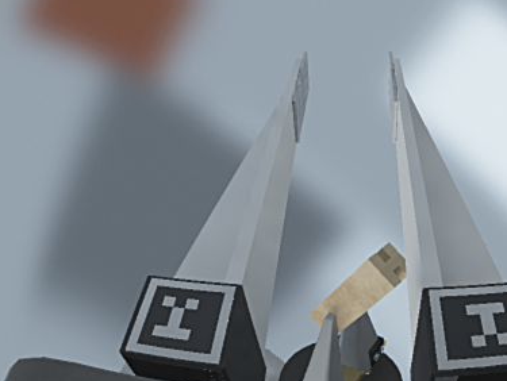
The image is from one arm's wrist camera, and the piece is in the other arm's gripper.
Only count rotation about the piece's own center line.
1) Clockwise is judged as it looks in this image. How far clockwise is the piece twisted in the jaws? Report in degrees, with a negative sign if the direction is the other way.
8

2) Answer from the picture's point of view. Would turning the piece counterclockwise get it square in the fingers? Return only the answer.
yes

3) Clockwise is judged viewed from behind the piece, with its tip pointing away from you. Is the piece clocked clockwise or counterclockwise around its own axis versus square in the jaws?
counterclockwise
